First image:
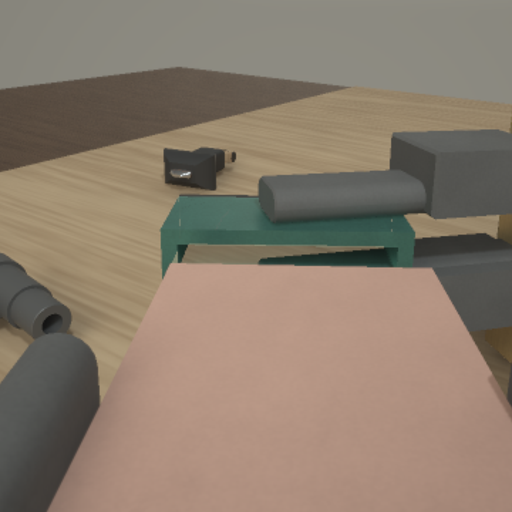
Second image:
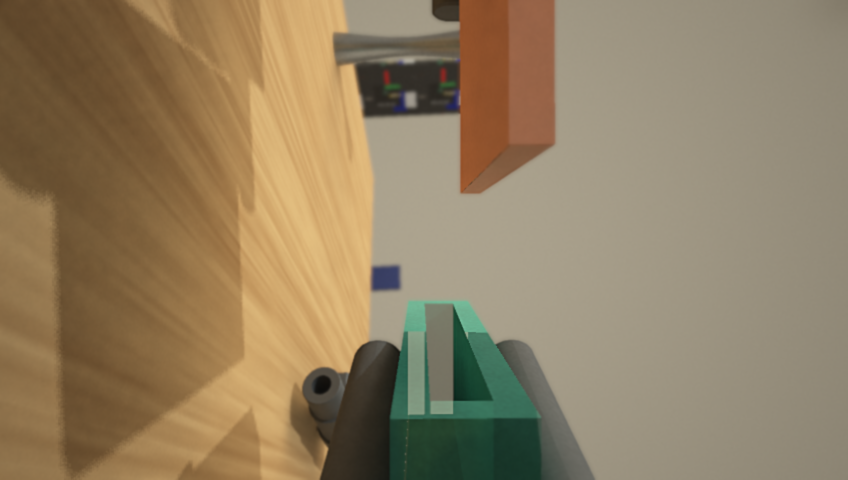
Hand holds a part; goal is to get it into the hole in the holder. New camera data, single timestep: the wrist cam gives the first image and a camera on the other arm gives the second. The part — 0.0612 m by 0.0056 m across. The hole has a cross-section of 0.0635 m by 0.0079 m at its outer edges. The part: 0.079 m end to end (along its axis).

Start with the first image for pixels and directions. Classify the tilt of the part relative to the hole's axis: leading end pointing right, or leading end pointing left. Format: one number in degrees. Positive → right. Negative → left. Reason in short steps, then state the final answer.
Leading end at (301, 276)
50 mm back along its center line: (306, 410)
If it were straight, that would be at (314, 409)
The difference has a component of 7.4 px left
At about 6.47 px/mm, that's 7.4 / 6.47 = 1.1 mm
Its back end leans asin(1.1 / 50) = 1° that way, so its leading end points right
=> 1
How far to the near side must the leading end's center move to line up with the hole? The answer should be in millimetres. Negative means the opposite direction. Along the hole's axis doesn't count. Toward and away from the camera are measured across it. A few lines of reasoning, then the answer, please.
The first image: leading end at (301, 276), hole at (288, 258)
The second image: leading end at (489, 178), hole at (445, 333)
Let g be the gap along the axis, d the offset away from the first image's camera, and s the offset to the right in the first image
s ≈ 3.1 mm
In the first image it looks 4.3 mm out along the axis: 0.38 g + 0.92 d - 0.02 s = 4.3
In the second image it looks 29.2 mm out along the axis: 0.97 g - 0.04 d - 0.25 s = 29.2
Solving: g = 30.6 mm, d = -7.9 mm
=> -7.9
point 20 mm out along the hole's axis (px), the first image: (289, 288)
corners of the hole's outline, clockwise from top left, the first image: (177, 244), (398, 247), (396, 272), (178, 270)
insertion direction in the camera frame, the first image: [-0.03, -0.27, 0.96]
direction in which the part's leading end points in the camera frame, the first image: [-0.01, -0.27, 0.96]
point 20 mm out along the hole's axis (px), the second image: (446, 233)
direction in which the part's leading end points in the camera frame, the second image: [0.00, 1.00, 0.00]
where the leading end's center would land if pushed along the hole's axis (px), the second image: (489, 336)
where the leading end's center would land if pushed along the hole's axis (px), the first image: (297, 232)
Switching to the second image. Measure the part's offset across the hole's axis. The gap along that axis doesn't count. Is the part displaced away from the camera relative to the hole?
No
